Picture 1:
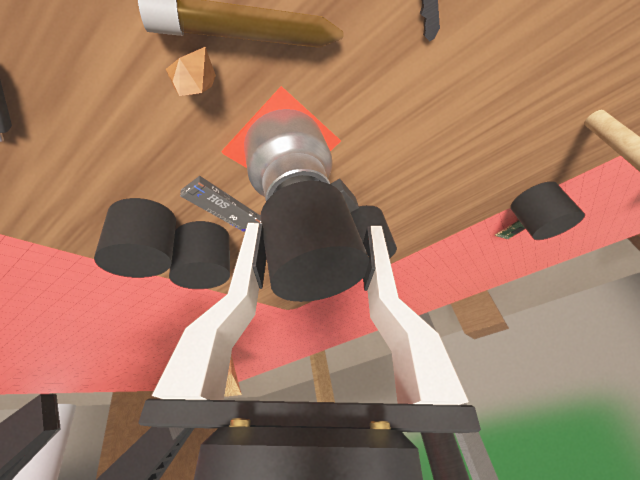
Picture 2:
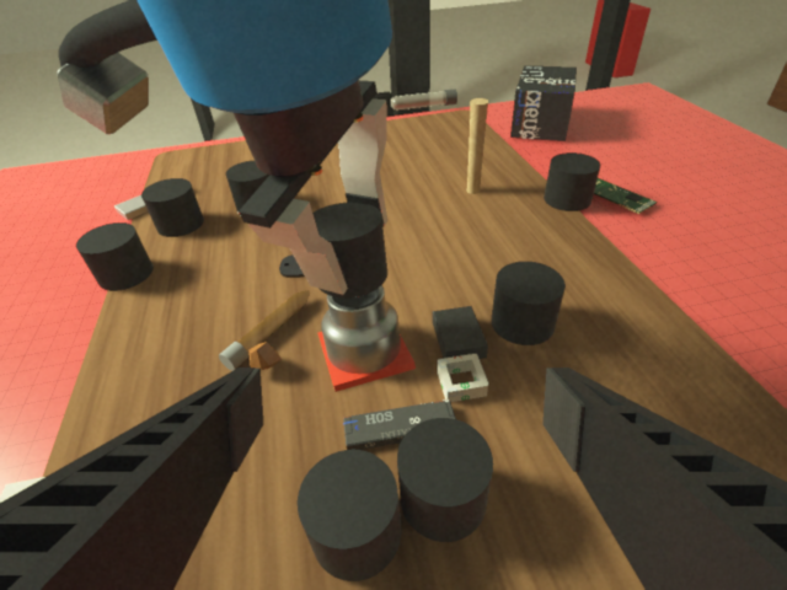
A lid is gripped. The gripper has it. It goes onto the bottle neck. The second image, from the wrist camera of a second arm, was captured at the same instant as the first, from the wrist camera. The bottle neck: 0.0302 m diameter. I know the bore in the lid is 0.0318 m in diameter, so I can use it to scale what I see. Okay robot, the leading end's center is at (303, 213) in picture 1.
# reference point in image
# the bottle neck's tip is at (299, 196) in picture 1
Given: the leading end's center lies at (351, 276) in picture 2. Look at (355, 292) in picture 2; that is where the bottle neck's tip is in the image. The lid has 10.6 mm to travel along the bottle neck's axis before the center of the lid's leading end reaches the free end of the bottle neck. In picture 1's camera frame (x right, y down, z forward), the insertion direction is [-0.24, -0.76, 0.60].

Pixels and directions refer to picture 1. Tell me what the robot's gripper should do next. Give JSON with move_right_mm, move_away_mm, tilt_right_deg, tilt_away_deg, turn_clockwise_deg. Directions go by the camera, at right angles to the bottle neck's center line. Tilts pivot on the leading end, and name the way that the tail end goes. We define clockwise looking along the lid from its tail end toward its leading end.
{"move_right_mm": 0.3, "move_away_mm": 0.4, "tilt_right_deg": 1, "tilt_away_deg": 0, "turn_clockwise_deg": 0}

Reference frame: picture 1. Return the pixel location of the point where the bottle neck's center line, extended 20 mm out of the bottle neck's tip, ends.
(309, 230)

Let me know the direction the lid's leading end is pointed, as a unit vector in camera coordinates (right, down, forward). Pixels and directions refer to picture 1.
[-0.23, -0.77, 0.60]

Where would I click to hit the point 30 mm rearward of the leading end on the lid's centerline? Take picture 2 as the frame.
(343, 223)

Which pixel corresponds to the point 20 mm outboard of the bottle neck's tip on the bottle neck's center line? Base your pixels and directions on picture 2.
(350, 260)

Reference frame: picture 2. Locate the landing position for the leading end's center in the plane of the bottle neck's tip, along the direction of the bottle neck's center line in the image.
(354, 292)

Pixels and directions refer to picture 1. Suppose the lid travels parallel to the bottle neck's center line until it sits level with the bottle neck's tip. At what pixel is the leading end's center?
(298, 196)
